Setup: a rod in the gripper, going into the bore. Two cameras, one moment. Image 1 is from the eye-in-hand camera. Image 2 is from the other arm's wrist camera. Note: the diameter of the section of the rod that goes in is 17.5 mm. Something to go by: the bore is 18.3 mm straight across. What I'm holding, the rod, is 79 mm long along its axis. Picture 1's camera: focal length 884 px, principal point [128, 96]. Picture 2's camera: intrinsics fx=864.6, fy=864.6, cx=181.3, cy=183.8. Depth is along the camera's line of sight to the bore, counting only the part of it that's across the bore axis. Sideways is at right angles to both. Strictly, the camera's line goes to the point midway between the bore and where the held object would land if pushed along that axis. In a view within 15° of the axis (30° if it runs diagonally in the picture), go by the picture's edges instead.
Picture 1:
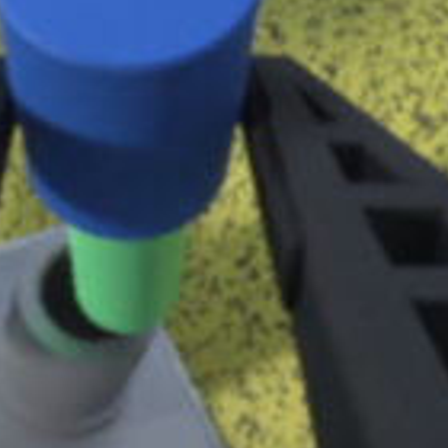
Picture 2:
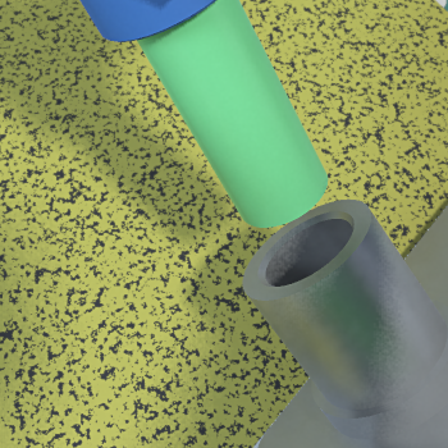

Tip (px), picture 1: [127, 282]
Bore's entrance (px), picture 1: [93, 290]
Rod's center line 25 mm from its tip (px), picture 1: [127, 214]
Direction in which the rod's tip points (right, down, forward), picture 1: [0.00, 0.57, 0.82]
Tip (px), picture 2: [283, 193]
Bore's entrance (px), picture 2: [305, 248]
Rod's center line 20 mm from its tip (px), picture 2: [236, 108]
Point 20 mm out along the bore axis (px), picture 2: [244, 163]
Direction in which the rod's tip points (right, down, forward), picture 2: [0.46, 0.73, 0.51]
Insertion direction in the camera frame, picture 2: [0.57, 0.76, 0.30]
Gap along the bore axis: 9 mm
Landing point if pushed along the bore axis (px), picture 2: [310, 232]
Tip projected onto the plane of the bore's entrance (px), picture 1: [116, 306]
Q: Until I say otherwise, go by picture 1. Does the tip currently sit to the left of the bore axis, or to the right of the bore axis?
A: Right
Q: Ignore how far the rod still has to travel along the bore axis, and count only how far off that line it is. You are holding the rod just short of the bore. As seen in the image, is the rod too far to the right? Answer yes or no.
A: Yes
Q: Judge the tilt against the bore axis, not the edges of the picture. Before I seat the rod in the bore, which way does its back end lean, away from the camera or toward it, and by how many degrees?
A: Toward the camera, by 9 degrees.
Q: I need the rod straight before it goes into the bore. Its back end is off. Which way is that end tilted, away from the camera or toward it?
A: Toward the camera.
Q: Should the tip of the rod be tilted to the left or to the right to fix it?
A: The tip should be tilted to the left.
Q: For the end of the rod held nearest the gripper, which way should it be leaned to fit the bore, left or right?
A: right
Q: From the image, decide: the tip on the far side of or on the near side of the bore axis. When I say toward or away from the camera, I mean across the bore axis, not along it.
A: Near side
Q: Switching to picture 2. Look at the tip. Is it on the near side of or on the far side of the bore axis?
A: Far side
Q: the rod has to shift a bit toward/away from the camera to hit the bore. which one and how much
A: toward, 4 mm
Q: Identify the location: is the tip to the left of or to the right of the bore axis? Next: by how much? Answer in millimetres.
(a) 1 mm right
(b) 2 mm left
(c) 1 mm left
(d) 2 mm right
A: d
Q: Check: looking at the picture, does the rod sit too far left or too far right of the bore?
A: Too far right
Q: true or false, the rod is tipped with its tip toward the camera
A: false
